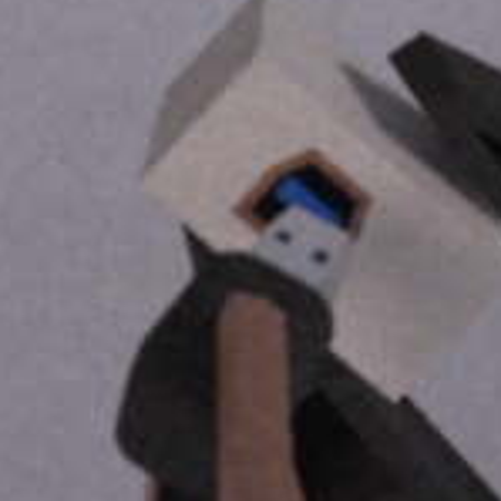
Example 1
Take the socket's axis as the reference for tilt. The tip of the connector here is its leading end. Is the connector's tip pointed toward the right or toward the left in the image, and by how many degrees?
Toward the right, 18°
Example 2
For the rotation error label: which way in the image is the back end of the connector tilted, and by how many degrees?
Left, 18°
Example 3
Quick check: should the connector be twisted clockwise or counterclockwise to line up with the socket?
clockwise
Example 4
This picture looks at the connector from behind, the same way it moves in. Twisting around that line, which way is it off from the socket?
Counterclockwise.
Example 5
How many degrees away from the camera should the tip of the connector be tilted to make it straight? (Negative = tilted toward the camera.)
7°
